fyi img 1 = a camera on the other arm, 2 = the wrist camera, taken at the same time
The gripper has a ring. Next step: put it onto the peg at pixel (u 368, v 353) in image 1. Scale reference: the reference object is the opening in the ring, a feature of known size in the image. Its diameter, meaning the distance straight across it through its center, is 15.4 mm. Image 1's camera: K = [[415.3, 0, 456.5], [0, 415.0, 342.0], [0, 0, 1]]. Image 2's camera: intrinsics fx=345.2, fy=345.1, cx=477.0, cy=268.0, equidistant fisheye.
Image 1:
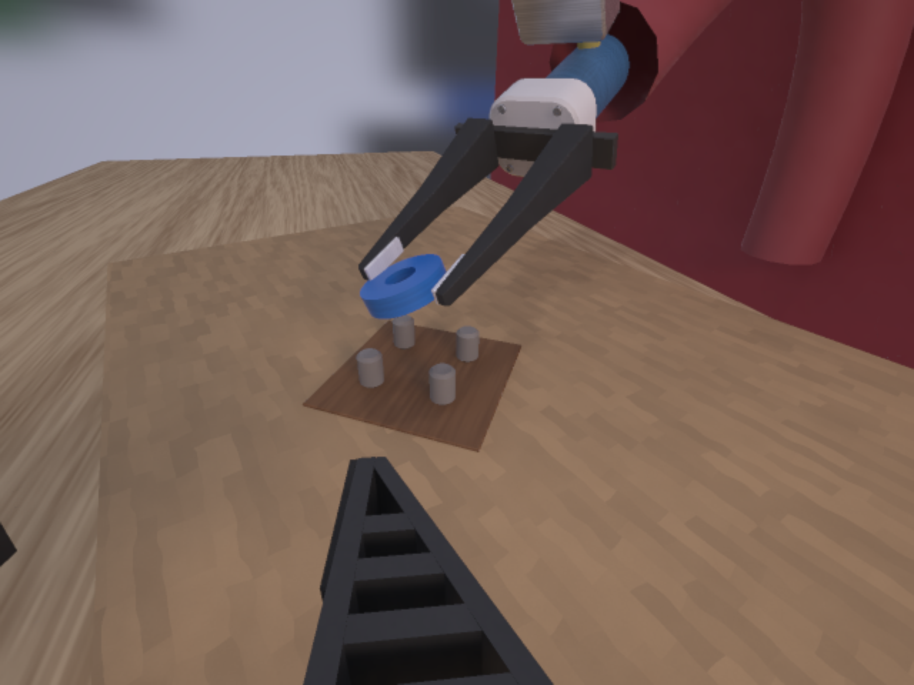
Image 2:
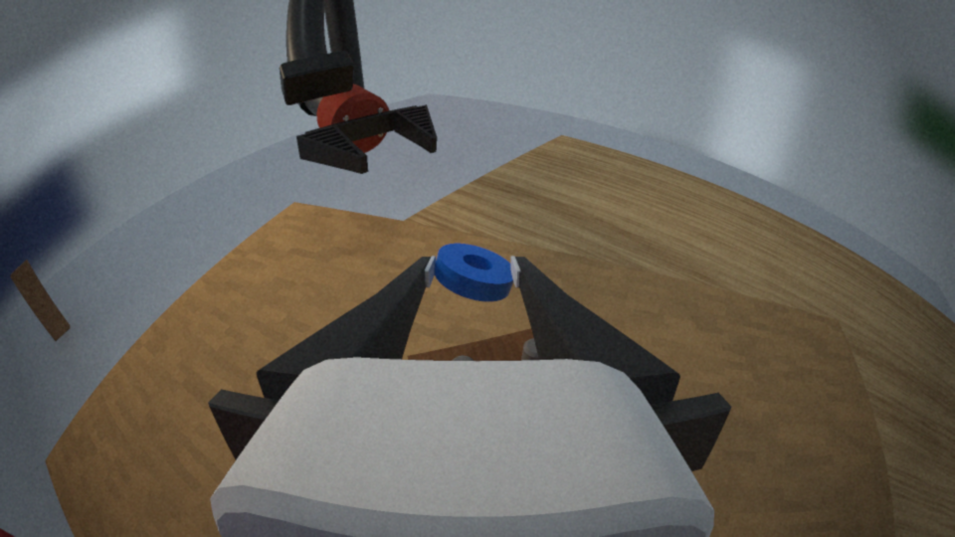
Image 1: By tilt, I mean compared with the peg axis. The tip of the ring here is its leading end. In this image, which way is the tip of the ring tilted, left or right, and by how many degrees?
Right, 21 degrees

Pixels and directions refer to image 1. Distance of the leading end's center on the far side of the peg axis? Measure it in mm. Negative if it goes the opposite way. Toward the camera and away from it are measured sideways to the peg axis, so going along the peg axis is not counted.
-30.3

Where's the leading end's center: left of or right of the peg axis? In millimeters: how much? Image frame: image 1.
Right, 23.2 mm

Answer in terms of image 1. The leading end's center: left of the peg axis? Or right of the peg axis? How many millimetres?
Right, 23.2 mm
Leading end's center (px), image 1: (409, 294)
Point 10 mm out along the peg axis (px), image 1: (367, 338)
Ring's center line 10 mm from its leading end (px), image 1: (400, 276)
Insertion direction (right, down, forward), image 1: [-0.01, 0.85, 0.52]
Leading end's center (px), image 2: (472, 279)
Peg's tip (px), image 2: (535, 345)
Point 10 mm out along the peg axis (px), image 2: (538, 335)
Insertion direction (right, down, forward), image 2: [0.00, 0.77, 0.63]
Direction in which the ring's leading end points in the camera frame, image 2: [-0.29, 0.86, 0.42]
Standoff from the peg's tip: 49.4 mm
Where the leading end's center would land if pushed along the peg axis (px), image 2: (472, 340)
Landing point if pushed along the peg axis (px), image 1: (414, 380)
